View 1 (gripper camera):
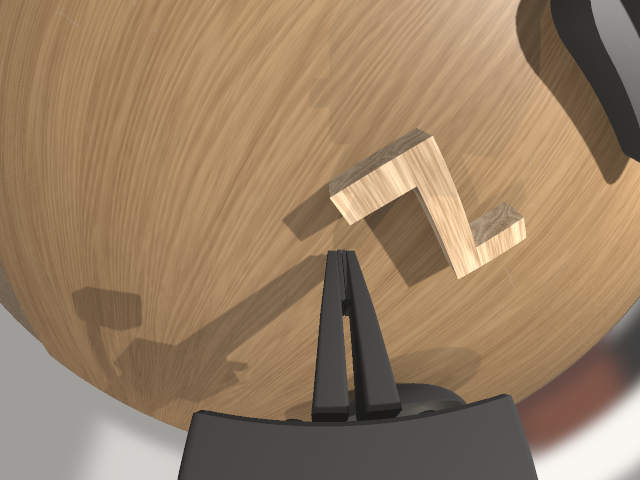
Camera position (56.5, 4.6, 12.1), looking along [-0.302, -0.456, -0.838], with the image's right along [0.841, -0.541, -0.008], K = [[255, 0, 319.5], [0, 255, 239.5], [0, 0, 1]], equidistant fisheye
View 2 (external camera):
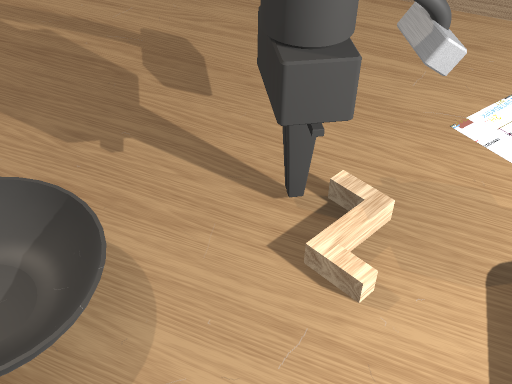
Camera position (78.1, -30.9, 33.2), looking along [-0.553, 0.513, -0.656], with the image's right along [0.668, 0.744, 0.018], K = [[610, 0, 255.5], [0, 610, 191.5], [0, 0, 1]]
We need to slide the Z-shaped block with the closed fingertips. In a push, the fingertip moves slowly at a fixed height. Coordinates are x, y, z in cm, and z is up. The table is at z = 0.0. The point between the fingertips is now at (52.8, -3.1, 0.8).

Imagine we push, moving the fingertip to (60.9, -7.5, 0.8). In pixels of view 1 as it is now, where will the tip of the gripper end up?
(485, 246)

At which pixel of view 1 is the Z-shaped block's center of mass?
(443, 210)

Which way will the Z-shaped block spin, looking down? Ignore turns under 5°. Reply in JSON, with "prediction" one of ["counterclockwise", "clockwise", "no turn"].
{"prediction": "counterclockwise"}
